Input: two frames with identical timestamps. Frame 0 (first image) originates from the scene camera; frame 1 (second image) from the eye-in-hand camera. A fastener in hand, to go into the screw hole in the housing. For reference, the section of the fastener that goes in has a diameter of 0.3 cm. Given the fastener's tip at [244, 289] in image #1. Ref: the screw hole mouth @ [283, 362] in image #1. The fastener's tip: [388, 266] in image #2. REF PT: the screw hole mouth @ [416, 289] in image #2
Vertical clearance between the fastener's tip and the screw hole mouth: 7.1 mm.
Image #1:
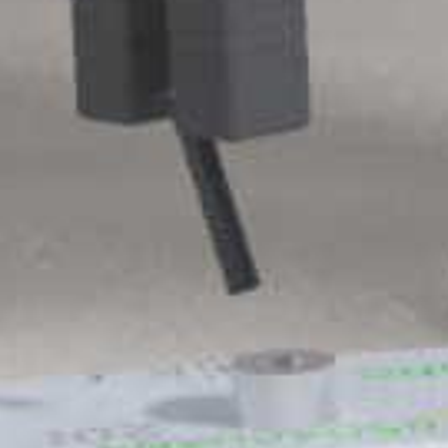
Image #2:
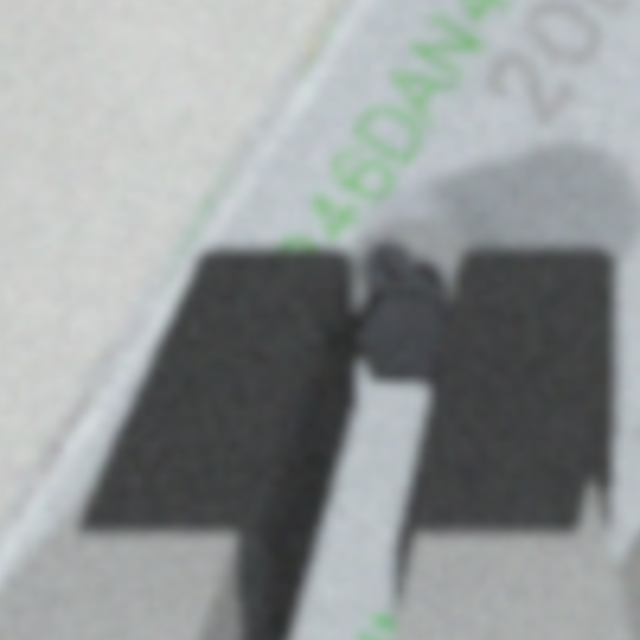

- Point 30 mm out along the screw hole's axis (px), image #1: [266, 8]
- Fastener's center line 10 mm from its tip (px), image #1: [208, 175]
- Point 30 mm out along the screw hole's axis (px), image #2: [351, 542]
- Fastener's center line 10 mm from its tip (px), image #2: [396, 304]
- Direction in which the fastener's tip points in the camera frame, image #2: [-0.16, -0.06, 0.99]
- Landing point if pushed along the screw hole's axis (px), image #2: [402, 217]
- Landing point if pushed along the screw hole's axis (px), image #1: [248, 373]
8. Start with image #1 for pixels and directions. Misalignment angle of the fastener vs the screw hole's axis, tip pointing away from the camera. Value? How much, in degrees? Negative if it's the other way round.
0
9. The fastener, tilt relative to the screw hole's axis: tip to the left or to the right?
Right
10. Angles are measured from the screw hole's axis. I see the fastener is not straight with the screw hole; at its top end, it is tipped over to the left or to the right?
It is tipped to the left.
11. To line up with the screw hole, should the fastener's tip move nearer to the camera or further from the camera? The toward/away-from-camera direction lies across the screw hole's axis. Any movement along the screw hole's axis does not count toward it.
Further
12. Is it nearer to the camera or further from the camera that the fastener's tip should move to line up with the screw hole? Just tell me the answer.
Further
